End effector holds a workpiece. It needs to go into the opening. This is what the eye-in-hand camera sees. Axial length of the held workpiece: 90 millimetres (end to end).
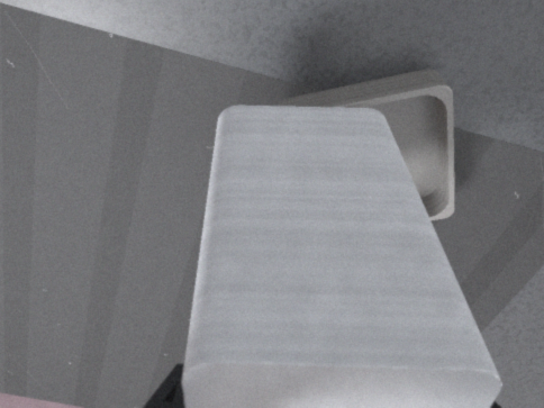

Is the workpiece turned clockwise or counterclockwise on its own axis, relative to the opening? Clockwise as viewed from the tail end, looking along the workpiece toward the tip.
clockwise

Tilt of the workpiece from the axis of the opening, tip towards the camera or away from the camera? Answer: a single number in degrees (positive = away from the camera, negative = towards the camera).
-3

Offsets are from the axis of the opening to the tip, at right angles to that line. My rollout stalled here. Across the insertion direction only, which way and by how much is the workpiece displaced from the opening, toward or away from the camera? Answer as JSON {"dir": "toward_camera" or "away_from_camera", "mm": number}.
{"dir": "toward_camera", "mm": 20.4}

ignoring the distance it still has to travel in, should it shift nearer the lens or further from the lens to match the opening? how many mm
further from the lens, 20.4 mm

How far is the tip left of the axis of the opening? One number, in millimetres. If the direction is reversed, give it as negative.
28.5
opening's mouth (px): [370, 171]
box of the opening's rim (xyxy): [282, 90, 449, 236]
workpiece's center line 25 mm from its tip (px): [302, 221]
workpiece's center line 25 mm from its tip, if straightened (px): [301, 219]
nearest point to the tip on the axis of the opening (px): [380, 199]
